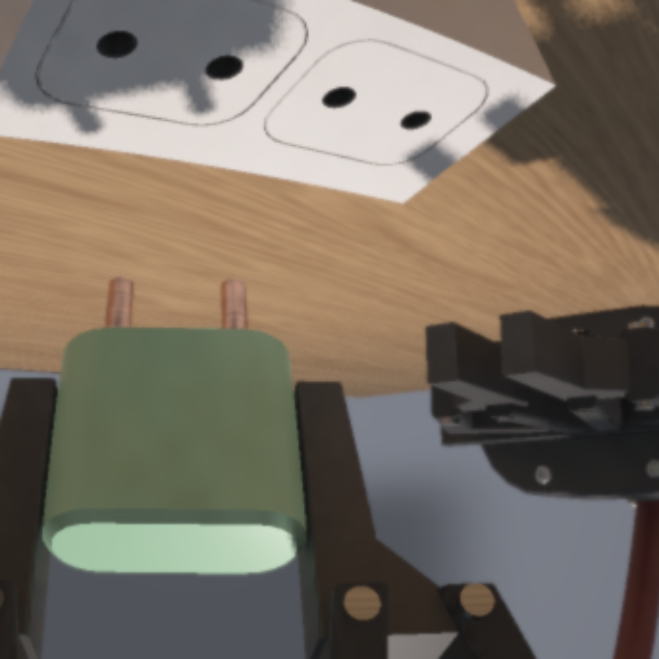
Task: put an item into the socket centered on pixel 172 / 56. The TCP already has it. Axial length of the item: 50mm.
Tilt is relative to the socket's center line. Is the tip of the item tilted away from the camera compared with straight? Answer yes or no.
yes
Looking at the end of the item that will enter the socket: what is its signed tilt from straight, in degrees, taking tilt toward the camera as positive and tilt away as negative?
-21.1°
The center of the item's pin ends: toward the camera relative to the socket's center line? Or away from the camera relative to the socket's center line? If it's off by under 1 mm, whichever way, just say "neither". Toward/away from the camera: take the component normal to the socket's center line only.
away
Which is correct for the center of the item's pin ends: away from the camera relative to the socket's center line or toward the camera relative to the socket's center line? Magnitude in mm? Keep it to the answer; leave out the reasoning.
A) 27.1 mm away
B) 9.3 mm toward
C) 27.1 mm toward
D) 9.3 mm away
A
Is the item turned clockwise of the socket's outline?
No.
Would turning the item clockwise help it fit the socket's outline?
Yes.
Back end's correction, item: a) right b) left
a
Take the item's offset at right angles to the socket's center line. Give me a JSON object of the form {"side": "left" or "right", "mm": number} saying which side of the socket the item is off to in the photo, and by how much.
{"side": "left", "mm": 6.2}
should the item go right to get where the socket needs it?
yes
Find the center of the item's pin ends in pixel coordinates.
(177, 284)
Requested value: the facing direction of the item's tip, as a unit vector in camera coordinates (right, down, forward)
[-0.01, -0.81, 0.58]
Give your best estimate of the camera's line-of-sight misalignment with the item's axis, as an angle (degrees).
43.9 degrees
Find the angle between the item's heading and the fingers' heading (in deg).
0.0 degrees
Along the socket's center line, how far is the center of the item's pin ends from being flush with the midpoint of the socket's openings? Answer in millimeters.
26.8 mm
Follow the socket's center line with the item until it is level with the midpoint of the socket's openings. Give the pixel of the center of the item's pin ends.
(154, 156)
